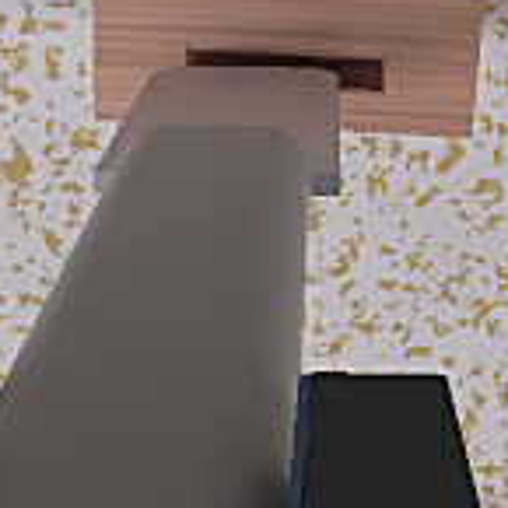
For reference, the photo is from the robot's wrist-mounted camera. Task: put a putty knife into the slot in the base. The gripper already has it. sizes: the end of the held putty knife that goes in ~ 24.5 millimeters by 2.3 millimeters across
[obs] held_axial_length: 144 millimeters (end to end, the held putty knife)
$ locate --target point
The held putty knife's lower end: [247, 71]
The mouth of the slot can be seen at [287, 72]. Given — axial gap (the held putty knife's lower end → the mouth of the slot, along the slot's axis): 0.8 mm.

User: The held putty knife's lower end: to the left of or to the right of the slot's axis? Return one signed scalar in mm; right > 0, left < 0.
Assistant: -5

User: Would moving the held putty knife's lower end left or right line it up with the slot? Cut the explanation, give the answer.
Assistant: Right

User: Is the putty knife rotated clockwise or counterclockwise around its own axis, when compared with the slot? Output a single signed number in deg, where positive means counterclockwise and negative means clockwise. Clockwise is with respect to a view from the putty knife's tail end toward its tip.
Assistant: 2

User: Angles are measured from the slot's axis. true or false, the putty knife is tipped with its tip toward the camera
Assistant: false

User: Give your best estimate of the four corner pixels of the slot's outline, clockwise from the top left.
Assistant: [190, 52], [386, 61], [384, 92], [190, 82]

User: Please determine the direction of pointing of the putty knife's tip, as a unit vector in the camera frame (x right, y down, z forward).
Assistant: [-0.07, -0.31, 0.95]

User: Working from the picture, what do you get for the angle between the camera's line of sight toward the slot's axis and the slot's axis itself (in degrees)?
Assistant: 18°

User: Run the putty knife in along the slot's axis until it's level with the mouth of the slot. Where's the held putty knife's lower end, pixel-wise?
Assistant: [248, 69]
